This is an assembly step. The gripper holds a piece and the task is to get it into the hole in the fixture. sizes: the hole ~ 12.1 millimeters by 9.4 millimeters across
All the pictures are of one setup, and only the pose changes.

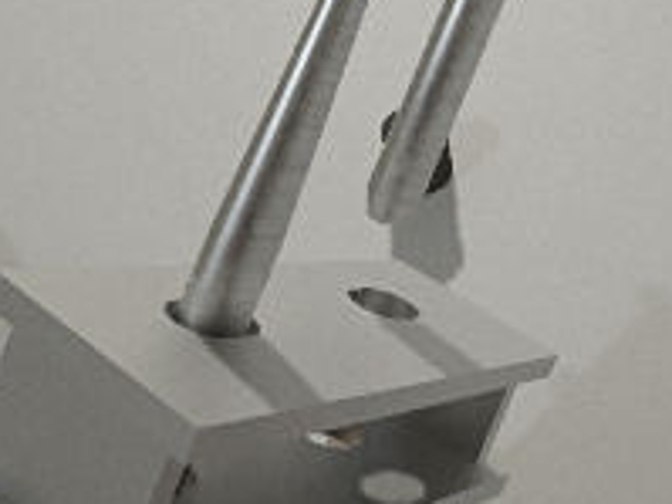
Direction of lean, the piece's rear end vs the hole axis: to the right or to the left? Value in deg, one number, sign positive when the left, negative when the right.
-0.2
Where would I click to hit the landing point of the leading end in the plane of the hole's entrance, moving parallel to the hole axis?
(355, 287)

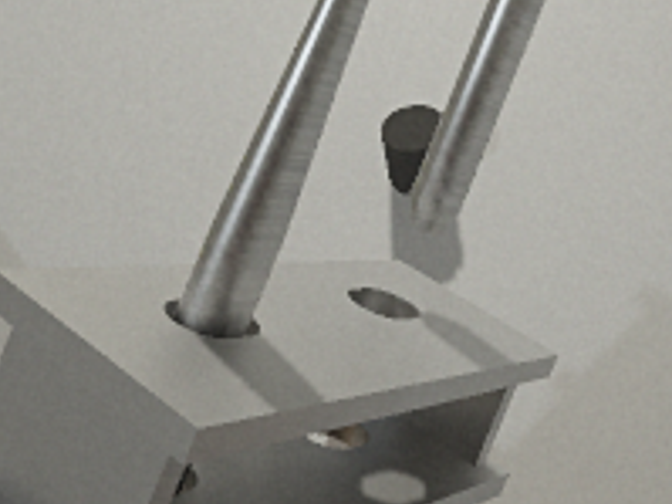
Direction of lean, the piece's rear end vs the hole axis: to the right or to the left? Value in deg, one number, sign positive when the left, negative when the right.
0.5
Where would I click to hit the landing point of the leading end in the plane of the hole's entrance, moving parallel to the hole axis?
(399, 292)

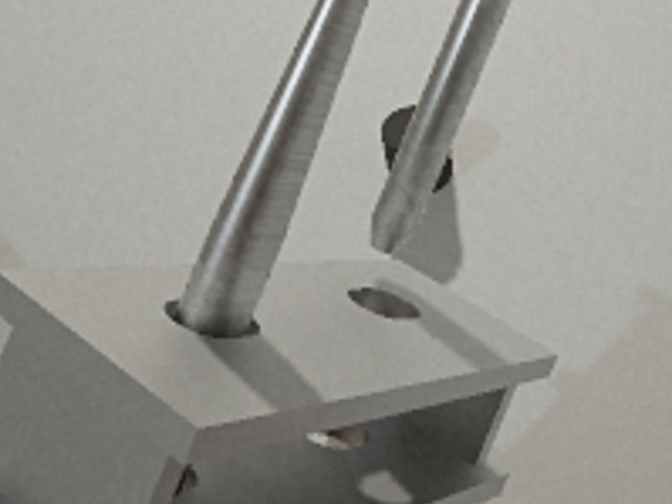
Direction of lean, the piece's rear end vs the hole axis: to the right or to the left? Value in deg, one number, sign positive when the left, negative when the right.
0.0
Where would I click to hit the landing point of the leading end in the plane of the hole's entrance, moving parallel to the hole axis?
(372, 274)

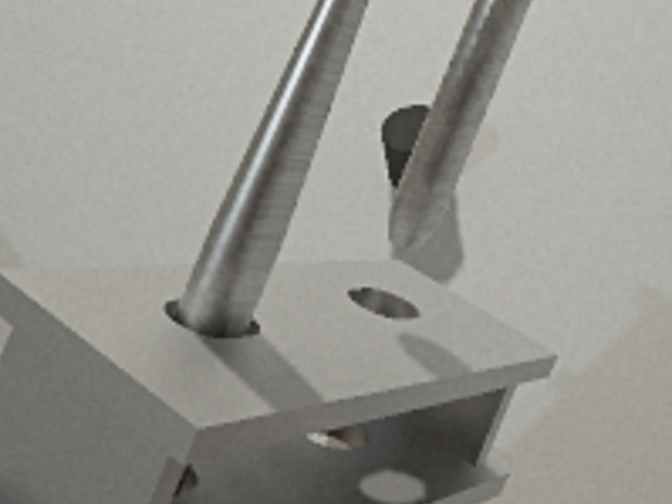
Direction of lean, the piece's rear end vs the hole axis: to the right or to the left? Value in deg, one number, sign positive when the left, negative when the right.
0.2
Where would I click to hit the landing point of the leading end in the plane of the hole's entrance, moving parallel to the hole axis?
(376, 311)

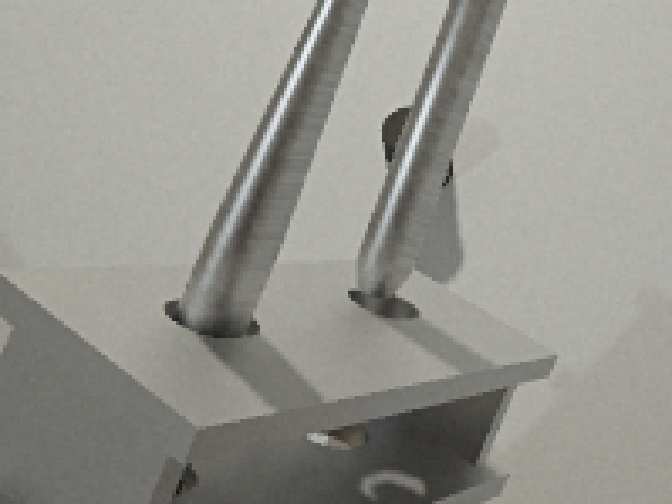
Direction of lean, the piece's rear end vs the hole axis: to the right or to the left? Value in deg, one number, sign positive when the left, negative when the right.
2.9
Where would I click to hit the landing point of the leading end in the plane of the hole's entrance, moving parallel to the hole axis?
(371, 299)

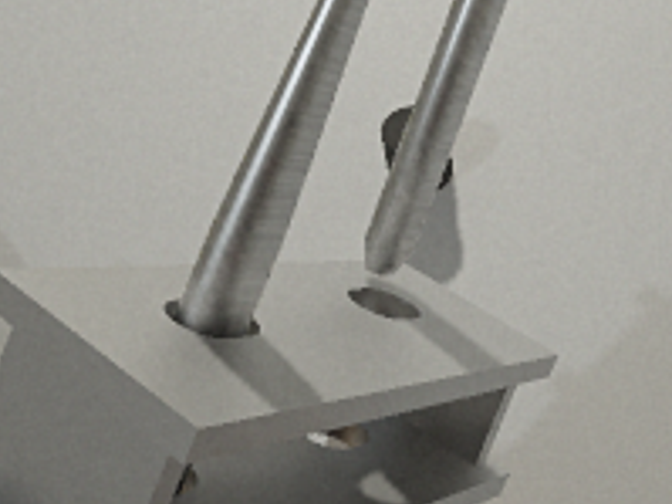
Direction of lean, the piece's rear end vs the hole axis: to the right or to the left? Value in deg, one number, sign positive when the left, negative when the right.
2.0
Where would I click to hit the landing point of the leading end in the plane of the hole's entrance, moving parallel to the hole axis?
(375, 280)

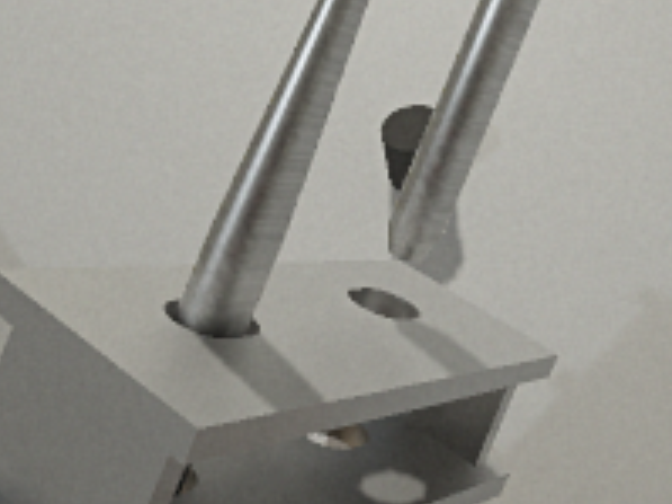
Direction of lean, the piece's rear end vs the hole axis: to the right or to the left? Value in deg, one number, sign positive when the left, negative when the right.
0.0
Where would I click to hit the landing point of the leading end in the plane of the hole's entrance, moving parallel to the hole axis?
(384, 303)

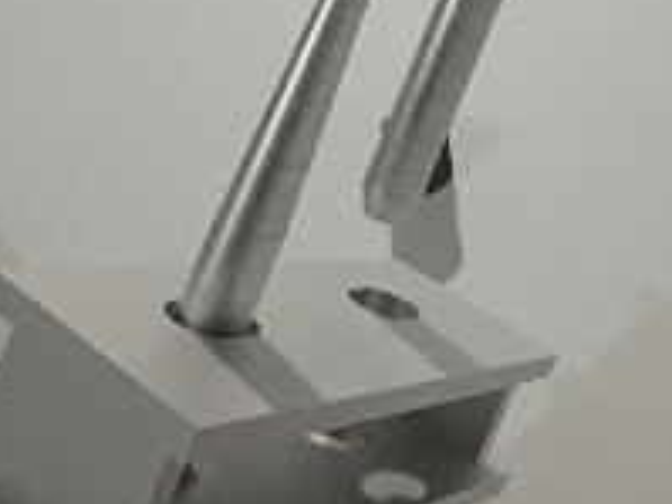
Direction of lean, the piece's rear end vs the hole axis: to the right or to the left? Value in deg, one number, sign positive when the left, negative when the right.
0.0
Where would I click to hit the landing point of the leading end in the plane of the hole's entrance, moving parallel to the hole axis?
(353, 283)
